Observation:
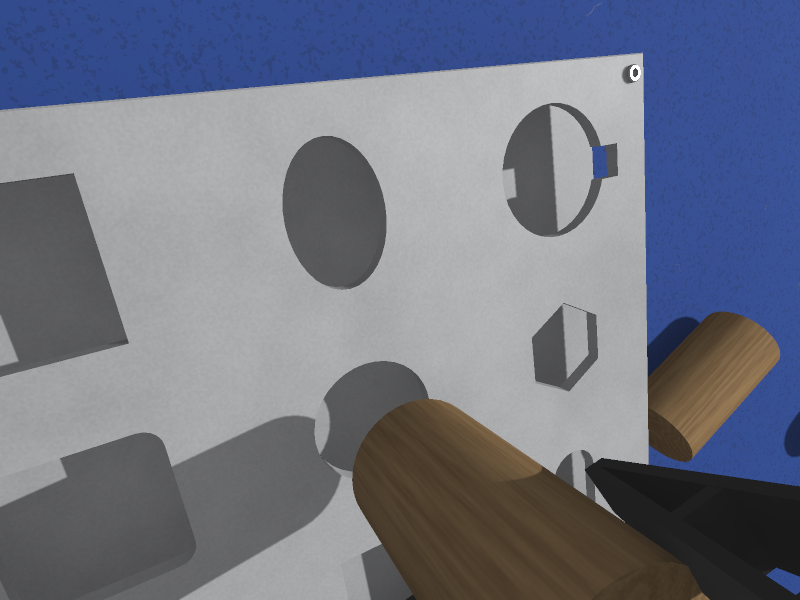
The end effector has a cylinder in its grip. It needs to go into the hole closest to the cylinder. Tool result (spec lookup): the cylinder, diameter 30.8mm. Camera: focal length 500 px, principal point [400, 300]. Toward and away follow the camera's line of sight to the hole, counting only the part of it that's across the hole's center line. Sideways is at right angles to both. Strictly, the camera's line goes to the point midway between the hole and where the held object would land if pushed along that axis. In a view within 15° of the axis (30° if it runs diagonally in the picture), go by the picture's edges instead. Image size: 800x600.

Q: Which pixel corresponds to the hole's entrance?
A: [375, 420]
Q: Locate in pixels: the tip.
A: [418, 466]
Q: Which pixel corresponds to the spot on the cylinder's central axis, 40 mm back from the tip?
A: [534, 586]
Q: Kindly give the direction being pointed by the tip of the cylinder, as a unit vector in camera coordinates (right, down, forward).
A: [-0.40, -0.15, 0.91]
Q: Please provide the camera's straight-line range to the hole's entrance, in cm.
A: 13.4 cm
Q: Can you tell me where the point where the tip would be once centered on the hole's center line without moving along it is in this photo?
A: [416, 463]
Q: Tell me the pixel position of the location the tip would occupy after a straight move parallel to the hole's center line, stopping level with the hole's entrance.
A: [377, 423]
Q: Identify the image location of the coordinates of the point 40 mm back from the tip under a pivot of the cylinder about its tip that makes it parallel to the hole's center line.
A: [542, 594]
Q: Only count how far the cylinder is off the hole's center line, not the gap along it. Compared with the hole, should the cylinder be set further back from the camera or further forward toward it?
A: Further forward
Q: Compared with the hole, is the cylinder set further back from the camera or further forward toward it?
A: Further back
